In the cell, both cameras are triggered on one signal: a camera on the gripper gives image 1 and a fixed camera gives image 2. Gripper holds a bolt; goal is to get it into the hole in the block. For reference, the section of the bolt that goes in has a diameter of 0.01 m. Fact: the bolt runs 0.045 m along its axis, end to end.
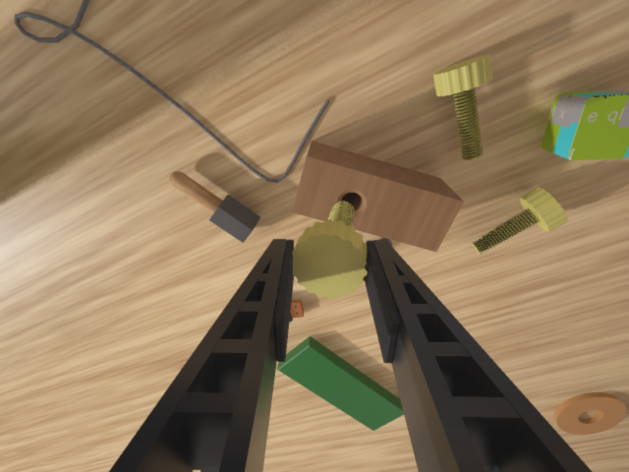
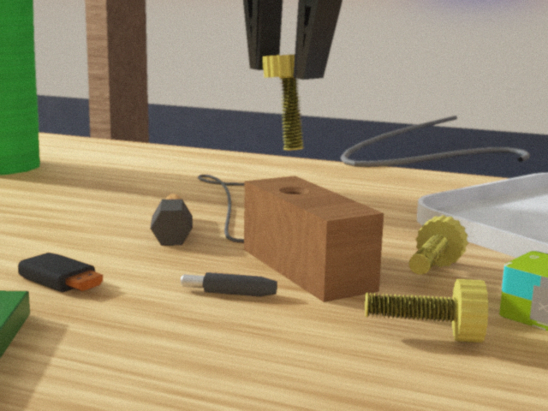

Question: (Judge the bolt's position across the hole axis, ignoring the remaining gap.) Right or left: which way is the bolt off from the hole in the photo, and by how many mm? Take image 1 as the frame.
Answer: Left, 4.3 mm

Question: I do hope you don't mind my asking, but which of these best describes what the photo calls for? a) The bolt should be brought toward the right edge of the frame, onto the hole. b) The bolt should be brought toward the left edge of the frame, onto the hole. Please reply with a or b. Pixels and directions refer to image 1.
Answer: a

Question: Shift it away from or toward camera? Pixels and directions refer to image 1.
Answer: Away

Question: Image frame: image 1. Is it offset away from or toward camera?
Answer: Toward

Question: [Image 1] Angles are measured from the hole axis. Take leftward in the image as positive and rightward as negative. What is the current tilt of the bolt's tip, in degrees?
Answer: -7°

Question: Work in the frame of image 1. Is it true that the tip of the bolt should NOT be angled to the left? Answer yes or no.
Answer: no
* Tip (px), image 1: [343, 211]
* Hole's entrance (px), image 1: [351, 203]
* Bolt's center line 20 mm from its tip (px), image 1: [337, 232]
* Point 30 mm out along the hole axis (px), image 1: [355, 231]
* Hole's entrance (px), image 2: [294, 190]
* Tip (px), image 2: [293, 148]
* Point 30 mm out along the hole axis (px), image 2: [295, 129]
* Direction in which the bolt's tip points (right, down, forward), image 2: [0.07, 0.98, 0.17]
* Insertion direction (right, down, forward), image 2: [-0.02, 0.96, 0.26]
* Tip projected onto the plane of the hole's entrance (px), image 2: [292, 187]
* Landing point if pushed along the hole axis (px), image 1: [342, 195]

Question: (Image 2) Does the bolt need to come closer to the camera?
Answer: Yes.

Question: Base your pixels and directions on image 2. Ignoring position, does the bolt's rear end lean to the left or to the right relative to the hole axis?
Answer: Left

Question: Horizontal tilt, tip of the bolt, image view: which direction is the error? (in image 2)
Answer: Right

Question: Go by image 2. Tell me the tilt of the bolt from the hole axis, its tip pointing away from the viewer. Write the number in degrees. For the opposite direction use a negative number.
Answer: -5

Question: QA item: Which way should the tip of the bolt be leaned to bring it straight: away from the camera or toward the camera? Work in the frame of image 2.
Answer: The tip should be leaned 5° away from the camera.
